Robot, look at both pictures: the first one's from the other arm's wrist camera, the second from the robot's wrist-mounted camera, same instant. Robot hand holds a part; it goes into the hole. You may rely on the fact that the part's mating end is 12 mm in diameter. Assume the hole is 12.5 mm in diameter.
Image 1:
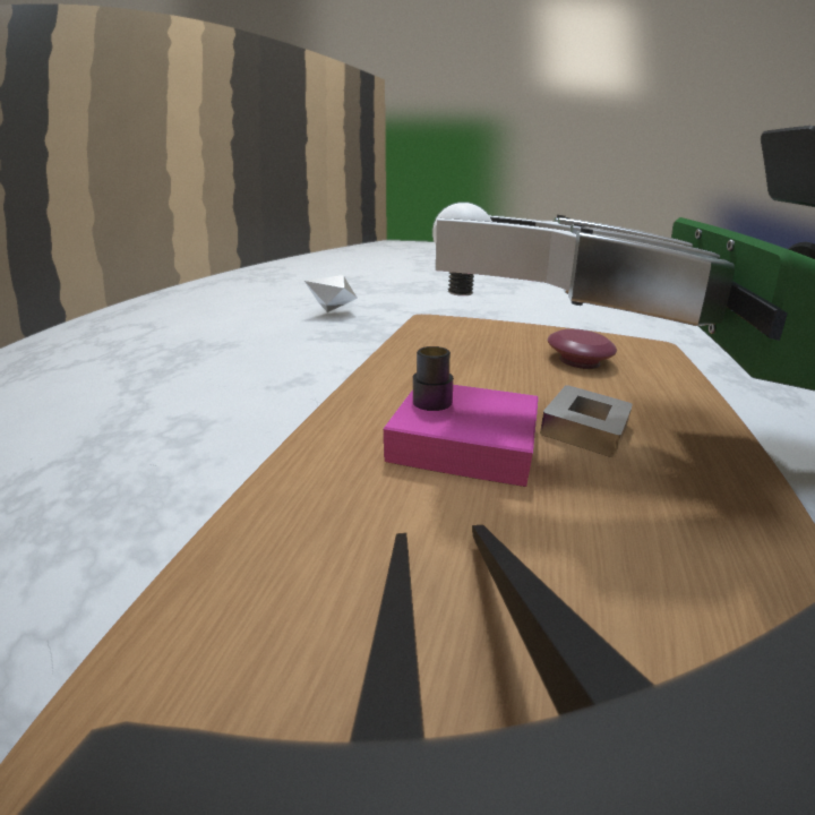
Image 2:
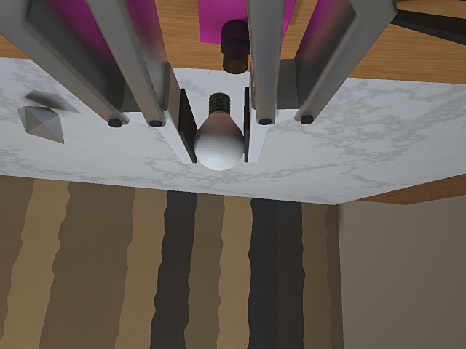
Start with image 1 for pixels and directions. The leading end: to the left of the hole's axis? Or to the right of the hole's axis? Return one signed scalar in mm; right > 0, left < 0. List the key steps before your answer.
Leading end at [460, 292], hole at [433, 351]
Gap along the axis ≈ 26.8 mm
Pushed straight in, it lands at [458, 348]
Its miss has a component of 24.6 px right
Scale that way ≈ 2.13 px/mm
Offset = 24.6 / 2.13 = 11.5 mm
Answer: 11.5
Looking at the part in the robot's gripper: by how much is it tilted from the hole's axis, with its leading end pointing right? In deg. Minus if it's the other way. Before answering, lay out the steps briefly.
Leading end at [460, 292]
30 mm back along its center line: [463, 227]
If it were straight, that would be at [462, 227]
The difference has a component of 1.7 px right
At about 2.29 px/mm, that's 1.7 / 2.29 = 0.7 mm
Its rear end leans asin(0.7 / 30) = 1° that way, so its leading end points left
Answer: -1
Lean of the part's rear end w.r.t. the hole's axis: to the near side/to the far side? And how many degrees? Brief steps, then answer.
If it were straight, the part would be seen about 78° from end-on
It's seen about 75° from end-on
Its rear end leans 78 - 75 = 3° to the near side, so its leading end points to the far side
Answer: near side, 3 degrees
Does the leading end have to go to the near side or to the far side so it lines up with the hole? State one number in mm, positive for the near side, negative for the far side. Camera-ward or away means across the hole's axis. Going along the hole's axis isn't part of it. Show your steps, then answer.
Image 1: leading end at [460, 292], hole at [433, 351]
Image 2: leading end at [219, 97], hole at [235, 67]
Let g be the gap along the axis, d the offset away from image 1's camera, and s the offset to the right in image 1
s ≈ 11.6 mm
In image 1 it looks 27.1 mm out along the axis: 0.94 g + 0.34 d - 0.01 s = 27.1
In image 2 it looks -7.8 mm across the axis (right is positive): -0.98 d - 0.17 s = -7.8
Solving: g = 26.8 mm, d = 5.9 mm
Answer: 5.9
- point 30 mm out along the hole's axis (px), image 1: [434, 287]
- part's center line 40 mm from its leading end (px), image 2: [219, 167]
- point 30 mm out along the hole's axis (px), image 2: [233, 112]
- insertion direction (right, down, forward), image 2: [0.05, -0.97, 0.25]
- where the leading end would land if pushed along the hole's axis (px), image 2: [222, 55]
